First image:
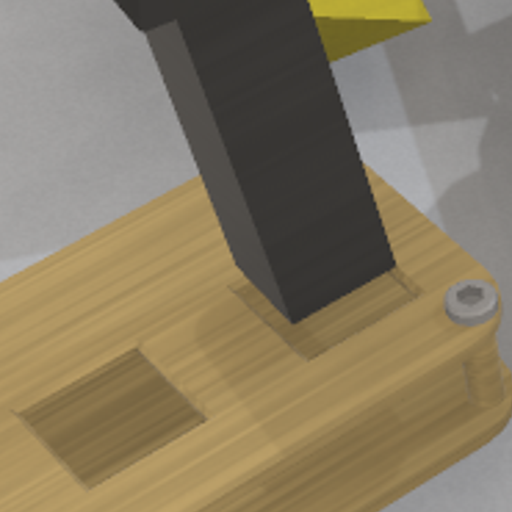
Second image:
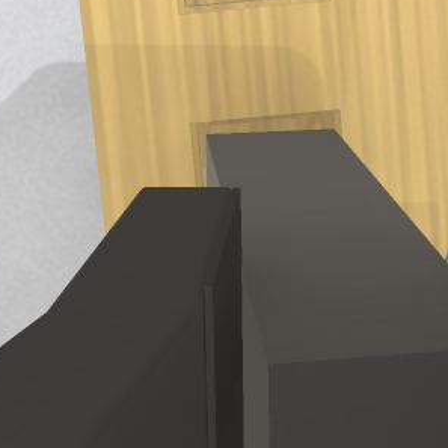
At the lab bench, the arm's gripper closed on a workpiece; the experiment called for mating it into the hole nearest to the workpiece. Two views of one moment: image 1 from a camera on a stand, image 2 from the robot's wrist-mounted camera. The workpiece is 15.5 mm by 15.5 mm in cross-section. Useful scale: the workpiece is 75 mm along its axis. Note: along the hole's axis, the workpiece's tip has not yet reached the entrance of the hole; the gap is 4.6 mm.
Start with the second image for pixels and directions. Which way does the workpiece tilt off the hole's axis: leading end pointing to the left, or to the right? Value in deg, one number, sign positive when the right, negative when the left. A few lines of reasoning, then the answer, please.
Leading end at (271,194)
50 mm back along its center line: (334,337)
If it were straight, that would be at (274,380)
The difference has a component of 60.2 px to the right
At about 12.36 px/mm, that's 60.2 / 12.36 = 4.9 mm
Its rear end leans asin(4.9 / 50) = 6° that way, so its leading end points to the left
So: -6
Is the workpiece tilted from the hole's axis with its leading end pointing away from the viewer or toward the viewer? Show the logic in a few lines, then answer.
Leading end at (271,194)
50 mm back along its center line: (334,337)
If it were straight, that would be at (274,380)
The difference has a component of 38.5 px toward the viewer
At about 11.7 px/mm, that's 38.5 / 11.7 = 3.3 mm
Its rear end leans asin(3.3 / 50) = 4° that way, so its leading end points away from the viewer
So: away
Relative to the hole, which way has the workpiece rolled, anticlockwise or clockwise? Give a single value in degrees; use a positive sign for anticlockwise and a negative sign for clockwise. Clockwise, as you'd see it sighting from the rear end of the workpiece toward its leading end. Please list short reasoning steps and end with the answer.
Across its leading end, its midline runs from (207,198) to (334,191)
Matched to the hole, that would run from (207,202) to (334,186)
So it's rolled about 4° clockwise
So: -4
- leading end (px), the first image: (316,266)
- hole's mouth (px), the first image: (326,289)
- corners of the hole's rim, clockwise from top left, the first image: (234,286), (343,224), (417,292), (308,356)
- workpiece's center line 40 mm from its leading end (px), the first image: (225,15)
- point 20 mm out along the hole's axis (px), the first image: (300,174)
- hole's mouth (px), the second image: (271,188)
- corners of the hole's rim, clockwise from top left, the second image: (196,128), (334,115), (345,247), (209,261)
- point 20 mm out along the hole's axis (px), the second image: (272,243)
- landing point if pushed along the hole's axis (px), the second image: (271,183)
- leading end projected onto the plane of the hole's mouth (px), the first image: (321,291)
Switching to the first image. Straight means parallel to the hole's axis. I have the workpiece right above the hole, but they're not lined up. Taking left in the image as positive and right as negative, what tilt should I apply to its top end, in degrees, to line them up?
-6°
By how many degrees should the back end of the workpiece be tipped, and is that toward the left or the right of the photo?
6°, toward the right.
